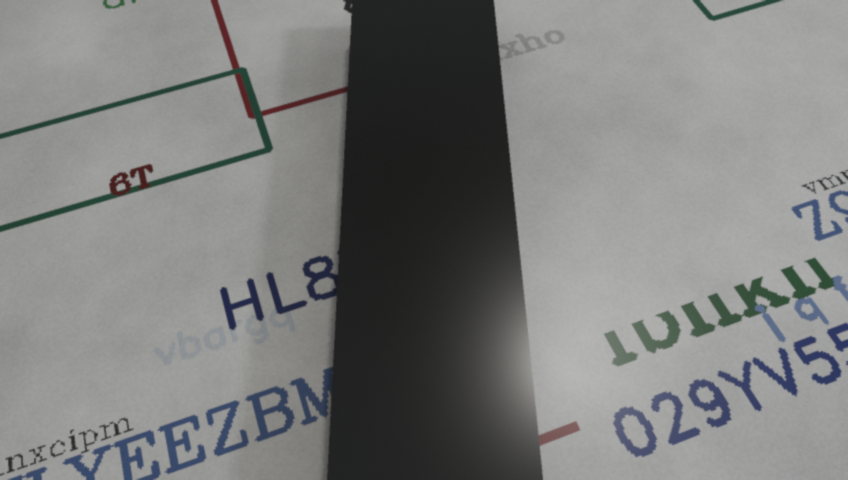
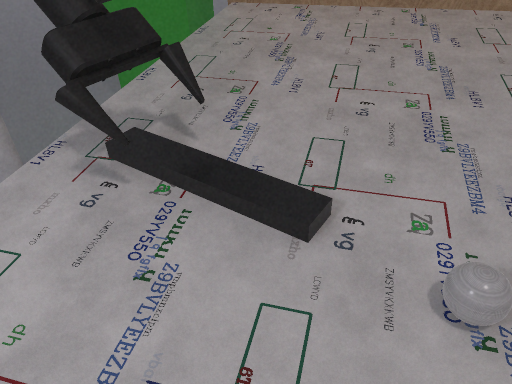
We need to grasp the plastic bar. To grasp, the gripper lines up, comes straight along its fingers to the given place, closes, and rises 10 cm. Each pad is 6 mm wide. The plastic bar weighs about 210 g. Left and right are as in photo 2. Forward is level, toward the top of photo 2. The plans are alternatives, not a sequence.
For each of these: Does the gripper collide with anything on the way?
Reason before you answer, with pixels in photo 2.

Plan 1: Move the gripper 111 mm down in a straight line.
Path of the gripper's tip: [168, 121] to [183, 207]
Height above the table: 63 mm to -48 mm
After 61 mm, a finger hits the table at [206, 152].
Answer: Yes.

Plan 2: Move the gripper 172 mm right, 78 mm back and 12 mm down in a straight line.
Path of the gripper's tip: [168, 121] to [355, 171]
Height above the table: 63 mm to 51 mm
Nothing is in the way.
Answer: No.

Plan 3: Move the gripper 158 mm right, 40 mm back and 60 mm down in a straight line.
Path of the gripper's tip: [168, 121] to [328, 190]
Height above the table: 63 mm to 2 mm
After 118 mm, a finger hits the plastic bar at [245, 194].
Answer: Yes.

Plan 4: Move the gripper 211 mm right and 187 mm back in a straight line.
Path of the gripper's tip: [168, 121] to [455, 254]
Height above the table: 63 mm to 63 mm
Nothing is in the way.
Answer: No.

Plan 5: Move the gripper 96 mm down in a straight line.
Path of the gripper's tip: [168, 121] to [181, 197]
Height above the table: 63 mm to -34 mm
After 61 mm, a finger hits the table at [206, 152].
Answer: Yes.
